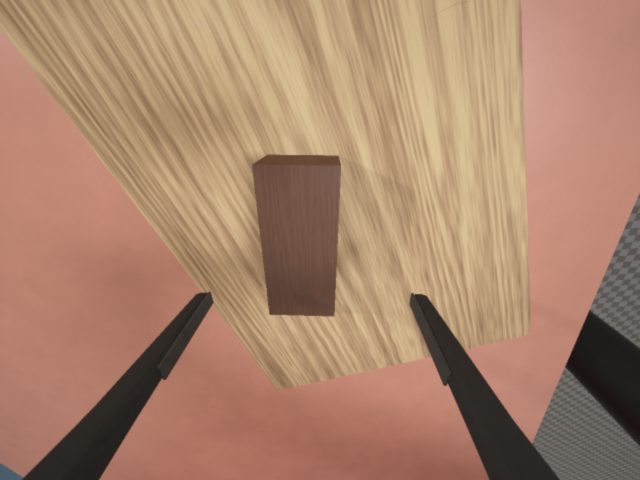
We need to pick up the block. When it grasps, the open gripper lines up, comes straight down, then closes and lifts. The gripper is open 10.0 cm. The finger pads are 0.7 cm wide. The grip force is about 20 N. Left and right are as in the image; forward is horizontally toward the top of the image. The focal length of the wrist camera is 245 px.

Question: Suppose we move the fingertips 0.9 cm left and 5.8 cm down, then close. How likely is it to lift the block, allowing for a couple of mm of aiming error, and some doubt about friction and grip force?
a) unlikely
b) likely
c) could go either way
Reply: b

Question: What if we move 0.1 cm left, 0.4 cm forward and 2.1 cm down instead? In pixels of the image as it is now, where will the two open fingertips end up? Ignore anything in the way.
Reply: [224, 267] and [398, 268]

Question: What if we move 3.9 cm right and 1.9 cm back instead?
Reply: [289, 326] and [477, 328]

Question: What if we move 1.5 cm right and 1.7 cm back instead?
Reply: [246, 322] and [434, 324]
